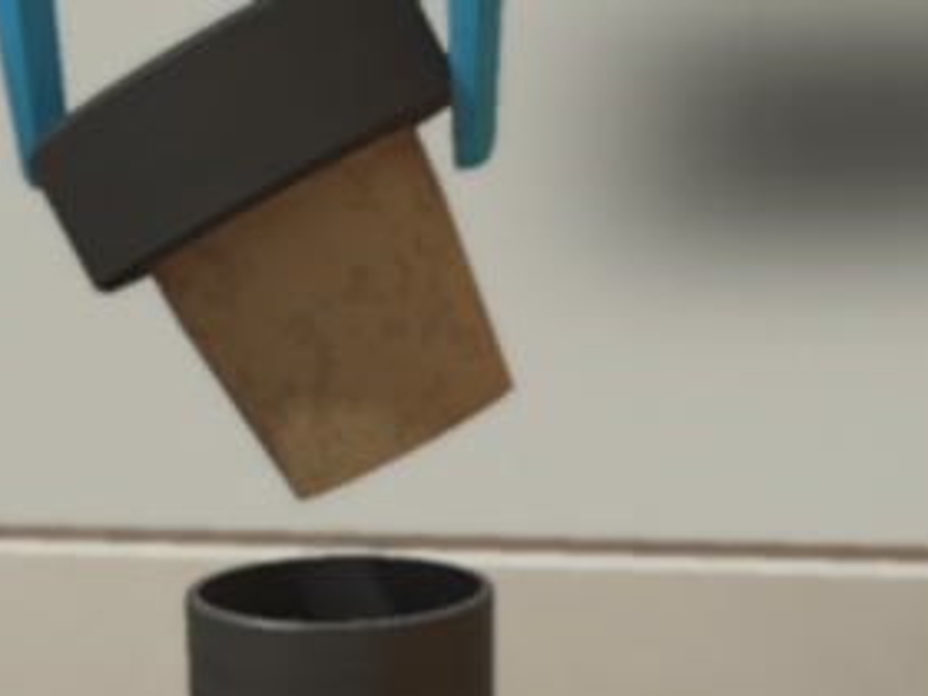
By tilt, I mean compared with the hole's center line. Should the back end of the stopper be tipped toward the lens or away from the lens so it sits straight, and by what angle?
Toward the lens, 5°
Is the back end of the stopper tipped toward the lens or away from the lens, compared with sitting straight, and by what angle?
Away from the lens, 5°
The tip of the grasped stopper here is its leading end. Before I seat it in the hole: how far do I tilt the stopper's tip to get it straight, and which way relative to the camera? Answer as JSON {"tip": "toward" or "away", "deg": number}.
{"tip": "away", "deg": 5}
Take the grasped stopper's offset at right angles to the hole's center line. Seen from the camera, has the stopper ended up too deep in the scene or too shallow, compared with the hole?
Too shallow
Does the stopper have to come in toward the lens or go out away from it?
out
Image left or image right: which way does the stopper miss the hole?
Image right
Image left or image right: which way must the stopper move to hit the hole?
Image left
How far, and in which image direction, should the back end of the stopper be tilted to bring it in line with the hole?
26° to the right
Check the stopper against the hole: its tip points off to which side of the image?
Right
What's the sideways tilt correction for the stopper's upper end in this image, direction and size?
Right, 26°
